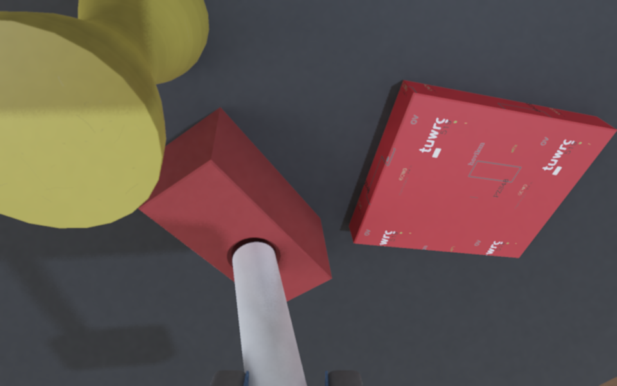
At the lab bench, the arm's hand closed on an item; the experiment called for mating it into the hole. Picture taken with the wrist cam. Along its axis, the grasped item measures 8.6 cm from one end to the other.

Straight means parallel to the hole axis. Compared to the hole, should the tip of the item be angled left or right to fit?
Right.
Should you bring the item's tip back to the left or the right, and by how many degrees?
The right, 7.1°
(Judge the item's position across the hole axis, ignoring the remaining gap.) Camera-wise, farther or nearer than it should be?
Nearer
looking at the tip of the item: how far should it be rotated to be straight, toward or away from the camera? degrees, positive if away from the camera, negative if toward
-4.7°
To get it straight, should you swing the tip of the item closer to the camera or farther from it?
closer
